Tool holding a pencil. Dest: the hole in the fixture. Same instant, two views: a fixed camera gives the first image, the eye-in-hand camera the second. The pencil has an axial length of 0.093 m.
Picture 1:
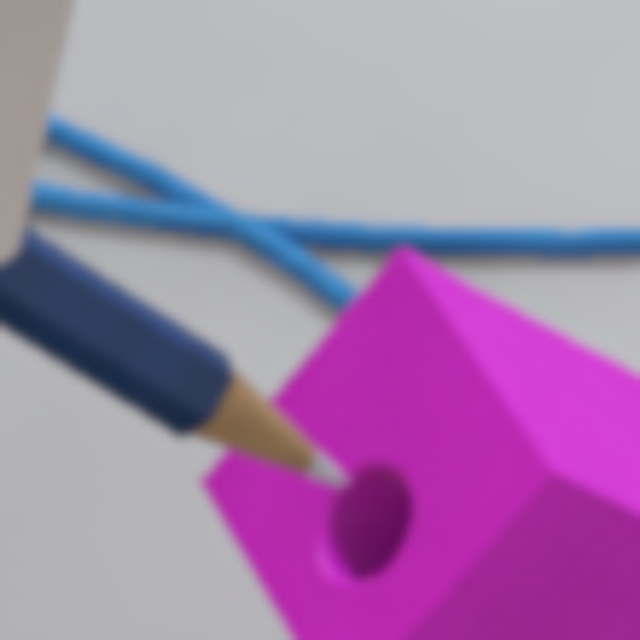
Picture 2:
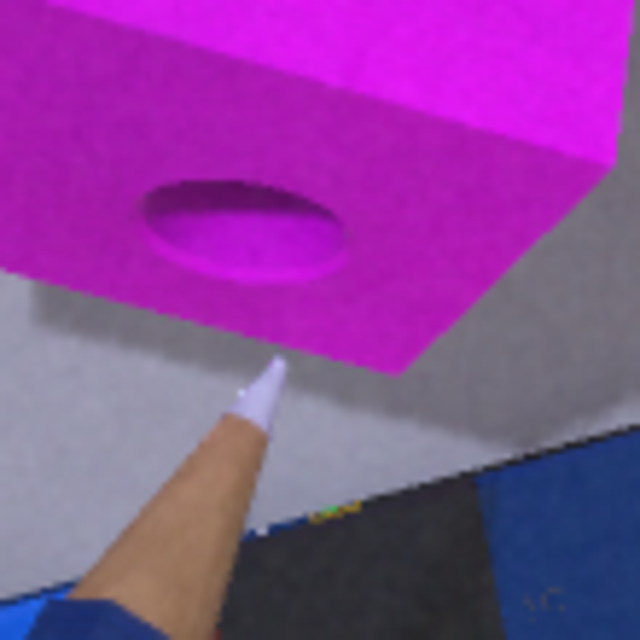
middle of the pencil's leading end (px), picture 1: [342, 482]
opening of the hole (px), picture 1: [364, 523]
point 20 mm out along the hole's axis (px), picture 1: [213, 455]
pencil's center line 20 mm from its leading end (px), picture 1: [168, 373]
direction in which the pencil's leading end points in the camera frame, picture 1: [0.74, 0.49, 0.46]
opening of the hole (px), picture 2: [242, 233]
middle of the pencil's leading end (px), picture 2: [281, 363]
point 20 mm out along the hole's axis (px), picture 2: [166, 618]
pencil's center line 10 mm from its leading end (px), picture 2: [186, 538]
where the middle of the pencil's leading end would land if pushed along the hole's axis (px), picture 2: [308, 217]
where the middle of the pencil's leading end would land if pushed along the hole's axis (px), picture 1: [400, 509]
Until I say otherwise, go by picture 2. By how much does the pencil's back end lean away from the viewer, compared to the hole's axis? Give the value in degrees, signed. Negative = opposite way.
-4
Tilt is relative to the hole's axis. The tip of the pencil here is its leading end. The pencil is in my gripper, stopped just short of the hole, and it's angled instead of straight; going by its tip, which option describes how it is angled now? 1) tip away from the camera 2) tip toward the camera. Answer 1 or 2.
1
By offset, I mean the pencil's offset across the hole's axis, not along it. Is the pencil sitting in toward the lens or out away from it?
in
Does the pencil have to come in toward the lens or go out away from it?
out
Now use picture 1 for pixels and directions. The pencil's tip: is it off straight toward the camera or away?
Toward, by 17°.
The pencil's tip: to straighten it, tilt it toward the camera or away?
Away, by 17°.
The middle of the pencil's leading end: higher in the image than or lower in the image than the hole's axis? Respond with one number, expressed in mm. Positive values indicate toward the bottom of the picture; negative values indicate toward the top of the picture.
-3
